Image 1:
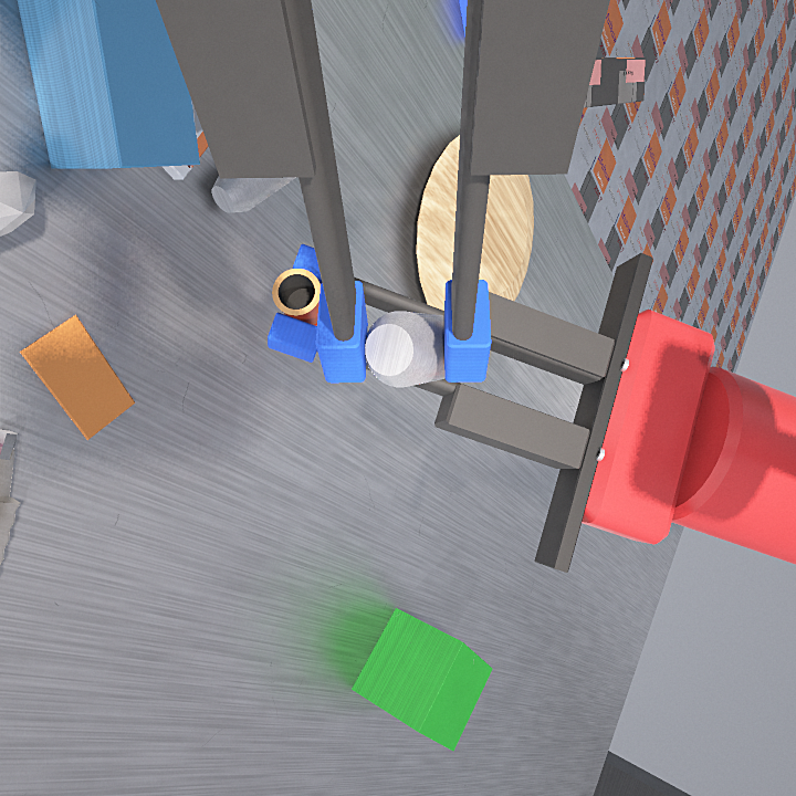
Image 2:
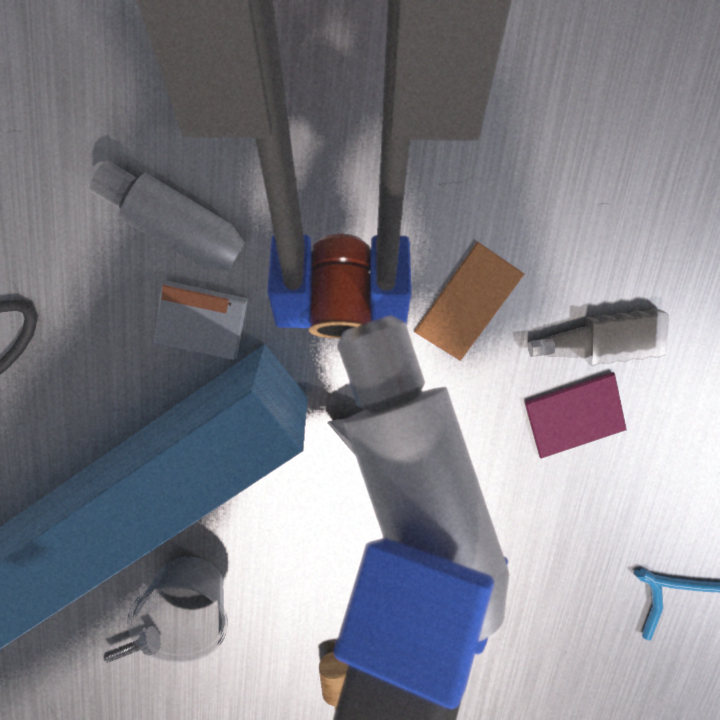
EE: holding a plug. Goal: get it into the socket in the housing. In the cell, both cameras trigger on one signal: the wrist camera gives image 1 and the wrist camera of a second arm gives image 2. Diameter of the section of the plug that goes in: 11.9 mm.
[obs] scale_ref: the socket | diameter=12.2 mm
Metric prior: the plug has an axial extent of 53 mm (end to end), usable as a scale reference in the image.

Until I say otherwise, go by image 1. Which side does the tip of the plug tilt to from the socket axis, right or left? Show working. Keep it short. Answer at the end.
Tip at (451, 346)
50 mm back along its center line: (393, 349)
If it were straight, that would be at (459, 292)
The difference has a component of 77.8 px left
At about 4.36 px/mm, that's 77.8 / 4.36 = 17.8 mm
Its tail end leans asin(17.8 / 50) = 21° that way, so its tip points right
Final answer: right

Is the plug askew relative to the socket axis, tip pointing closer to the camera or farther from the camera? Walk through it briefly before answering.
Tip at (451, 346)
50 mm back along its center line: (393, 349)
If it were straight, that would be at (459, 292)
The difference has a component of 33.3 px closer to the camera
At about 4.22 px/mm, that's 33.3 / 4.22 = 7.9 mm
Its tail end leans asin(7.9 / 50) = 9° that way, so its tip points farther from the camera
Final answer: farther

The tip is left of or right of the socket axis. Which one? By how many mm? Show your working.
Tip at (451, 346), socket at (296, 291)
Gap along the axis ≈ 13.3 mm
Pushed straight in, it lands at (449, 357)
Its miss has a component of 129.9 px right
Scale that way ≈ 3.09 px/mm
Offset = 129.9 / 3.09 = 42.0 mm
Final answer: right, 42.0 mm

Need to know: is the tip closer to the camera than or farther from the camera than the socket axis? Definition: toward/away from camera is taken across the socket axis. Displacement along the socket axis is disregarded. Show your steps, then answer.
Image 1: tip at (451, 346), socket at (296, 291)
Image 2: tip at (367, 323), socket at (340, 330)
Let g be the gap along the axis, d the offset away from image 1's camera, and s the offset to the right in image 1
s ≈ 42.0 mm
In image 1 it looks -36.1 mm out along the axis: 0.37 g + 0.9 d - 0.23 s = -36.1
In image 2 it looks -1.2 mm out along the axis: 0.97 g + 0.15 d - 0.21 s = -1.2
Solving: g = 13.2 mm, d = -34.8 mm
Final answer: closer

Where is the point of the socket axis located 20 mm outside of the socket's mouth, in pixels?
(283, 269)

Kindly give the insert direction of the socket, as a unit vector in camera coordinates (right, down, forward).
[0.02, 0.17, 0.99]

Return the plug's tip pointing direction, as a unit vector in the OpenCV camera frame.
[0.32, -0.09, 0.94]

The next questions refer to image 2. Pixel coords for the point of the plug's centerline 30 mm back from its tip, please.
(425, 495)

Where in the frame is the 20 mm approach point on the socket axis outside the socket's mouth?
(339, 408)

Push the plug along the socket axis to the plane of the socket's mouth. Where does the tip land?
(367, 247)

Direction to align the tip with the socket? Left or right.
left
